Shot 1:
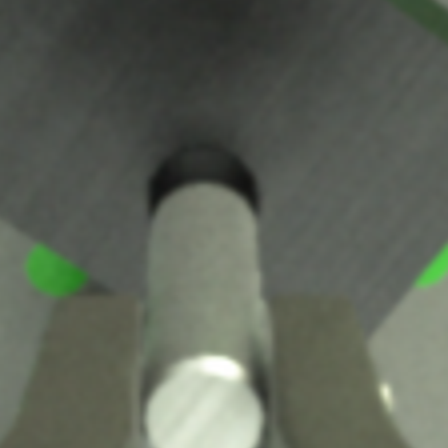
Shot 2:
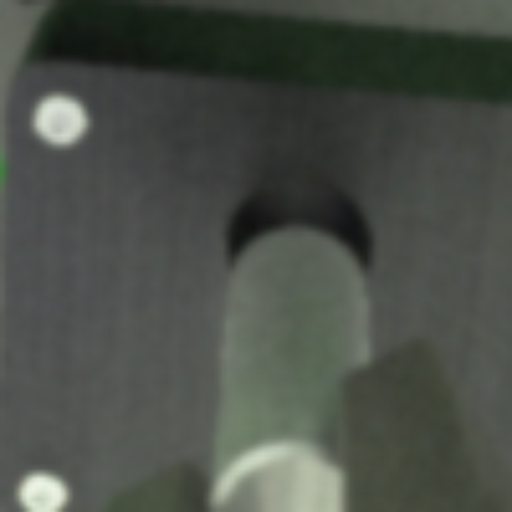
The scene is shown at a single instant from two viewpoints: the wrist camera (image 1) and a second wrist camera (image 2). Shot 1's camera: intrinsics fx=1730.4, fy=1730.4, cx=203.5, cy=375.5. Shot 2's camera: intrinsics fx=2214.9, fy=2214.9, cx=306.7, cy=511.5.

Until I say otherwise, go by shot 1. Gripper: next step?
It's lined up and straight, so slide it straight in.
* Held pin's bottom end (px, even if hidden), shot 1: [203, 230]
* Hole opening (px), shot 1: [202, 203]
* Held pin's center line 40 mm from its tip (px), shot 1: [203, 377]
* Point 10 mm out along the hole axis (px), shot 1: [202, 232]
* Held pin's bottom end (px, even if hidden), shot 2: [296, 289]
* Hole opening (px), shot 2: [297, 252]
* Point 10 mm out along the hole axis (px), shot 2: [297, 288]
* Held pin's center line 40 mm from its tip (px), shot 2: [294, 470]
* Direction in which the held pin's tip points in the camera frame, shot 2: [0.00, -0.46, 0.89]
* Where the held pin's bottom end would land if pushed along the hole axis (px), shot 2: [297, 253]
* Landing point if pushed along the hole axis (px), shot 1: [203, 202]
